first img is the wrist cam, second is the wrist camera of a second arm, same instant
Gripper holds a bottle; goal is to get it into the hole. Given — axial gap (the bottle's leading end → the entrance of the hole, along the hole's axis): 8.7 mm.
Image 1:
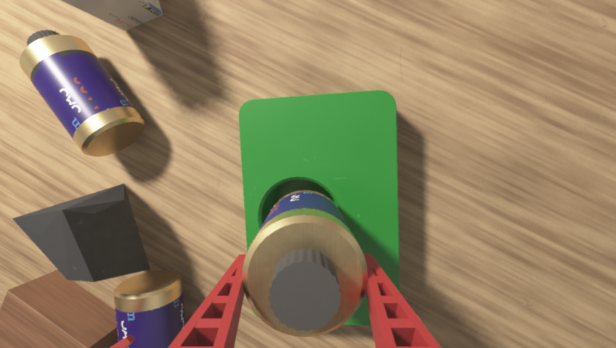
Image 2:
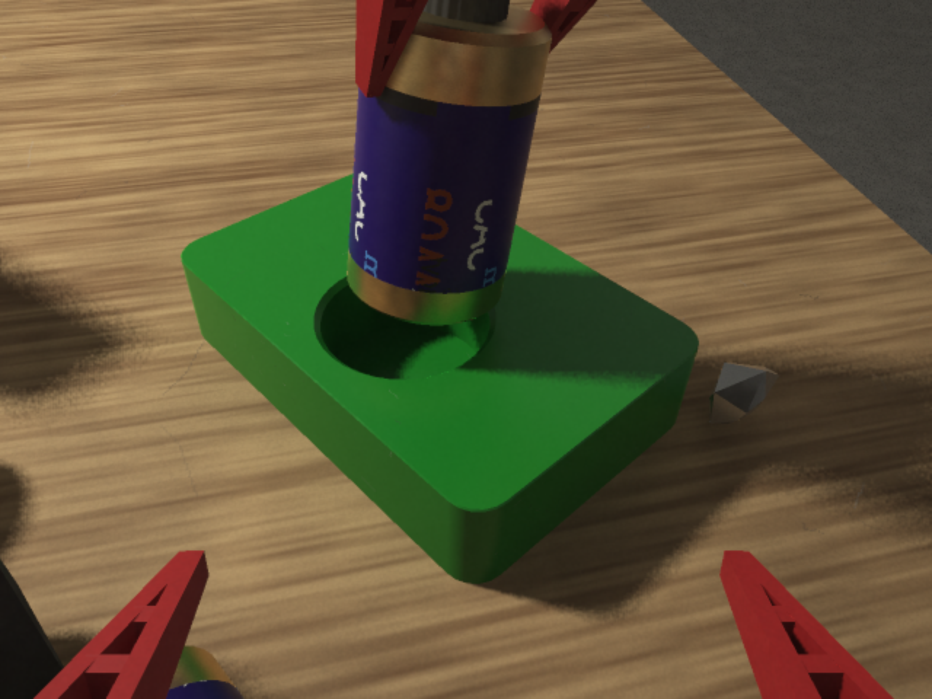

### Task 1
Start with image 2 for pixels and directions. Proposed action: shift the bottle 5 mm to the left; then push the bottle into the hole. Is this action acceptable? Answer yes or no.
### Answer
No. Swing the bottle's rear end 7° to the left and 7° toward the viewer, pivoting on its leading end. Then make that move, and guide it straight in.
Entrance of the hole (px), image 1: [299, 219]
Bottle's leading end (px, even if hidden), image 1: [305, 227]
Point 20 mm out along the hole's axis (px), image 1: [291, 228]
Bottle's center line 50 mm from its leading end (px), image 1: [305, 258]
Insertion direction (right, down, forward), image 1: [0.18, -0.09, 0.98]
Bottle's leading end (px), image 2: [424, 286]
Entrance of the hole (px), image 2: [405, 315]
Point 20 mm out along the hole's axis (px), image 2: [403, 255]
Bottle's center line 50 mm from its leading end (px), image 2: [448, 100]
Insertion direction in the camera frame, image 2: [-0.02, 0.73, 0.68]
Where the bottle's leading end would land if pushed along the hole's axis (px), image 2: [424, 311]
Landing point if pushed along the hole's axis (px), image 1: [307, 223]
